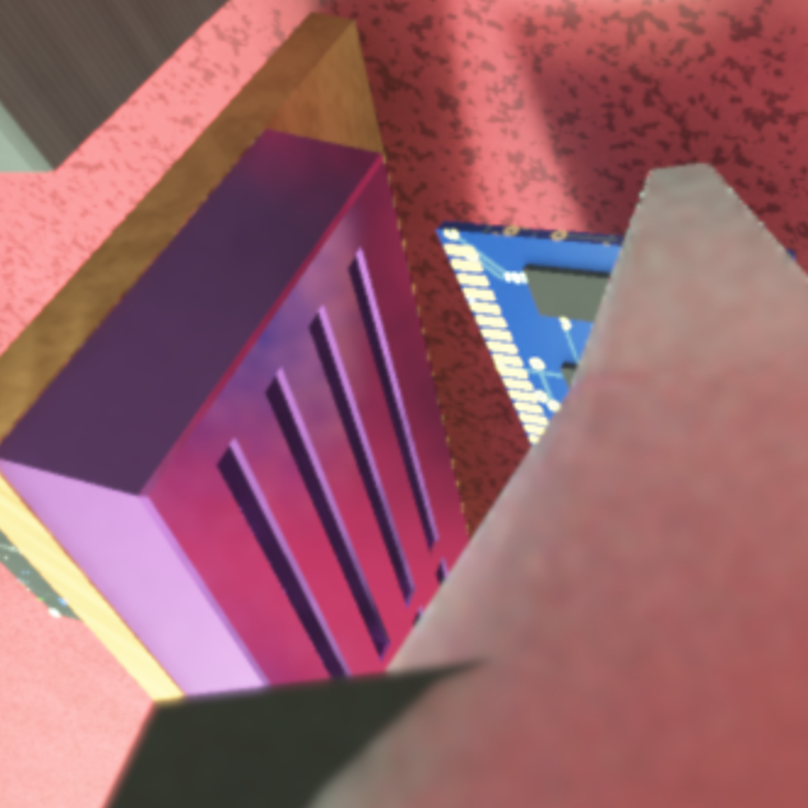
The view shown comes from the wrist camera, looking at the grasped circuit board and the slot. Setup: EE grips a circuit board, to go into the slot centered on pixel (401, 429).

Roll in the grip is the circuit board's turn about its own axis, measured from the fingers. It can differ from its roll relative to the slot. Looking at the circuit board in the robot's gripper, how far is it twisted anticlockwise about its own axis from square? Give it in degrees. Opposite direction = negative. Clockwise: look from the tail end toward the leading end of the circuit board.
13
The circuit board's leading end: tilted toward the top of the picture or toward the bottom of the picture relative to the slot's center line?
down
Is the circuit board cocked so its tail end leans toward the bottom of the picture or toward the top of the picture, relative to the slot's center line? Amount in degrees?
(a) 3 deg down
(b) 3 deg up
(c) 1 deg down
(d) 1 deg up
b
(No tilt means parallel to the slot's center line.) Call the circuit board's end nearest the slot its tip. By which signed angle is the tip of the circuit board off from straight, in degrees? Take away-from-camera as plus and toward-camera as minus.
+17°
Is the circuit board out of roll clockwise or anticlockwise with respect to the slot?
clockwise
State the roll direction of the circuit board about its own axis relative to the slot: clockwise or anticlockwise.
clockwise
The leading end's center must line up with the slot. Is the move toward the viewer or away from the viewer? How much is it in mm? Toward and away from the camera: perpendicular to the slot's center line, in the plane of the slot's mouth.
3.4 mm toward
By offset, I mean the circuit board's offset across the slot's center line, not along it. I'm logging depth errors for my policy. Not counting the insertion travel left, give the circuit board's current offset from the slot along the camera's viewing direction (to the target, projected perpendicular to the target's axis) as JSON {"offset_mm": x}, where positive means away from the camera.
{"offset_mm": 3.4}
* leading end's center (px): (520, 409)
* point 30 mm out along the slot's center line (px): (642, 489)
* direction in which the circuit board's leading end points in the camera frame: [-0.90, -0.12, 0.41]
